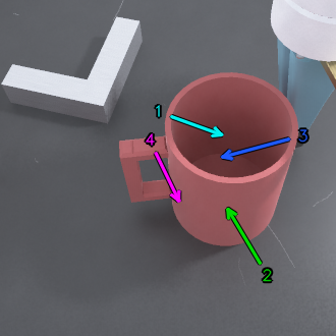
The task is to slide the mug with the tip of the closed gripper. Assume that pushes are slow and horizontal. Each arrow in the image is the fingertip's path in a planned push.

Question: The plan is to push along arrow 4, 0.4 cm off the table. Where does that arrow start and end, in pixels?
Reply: From [155, 153] to [178, 200]

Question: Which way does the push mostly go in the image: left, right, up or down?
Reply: down

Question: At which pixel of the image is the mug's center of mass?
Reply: [217, 170]

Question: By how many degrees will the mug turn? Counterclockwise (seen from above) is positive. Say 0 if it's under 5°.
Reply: 29
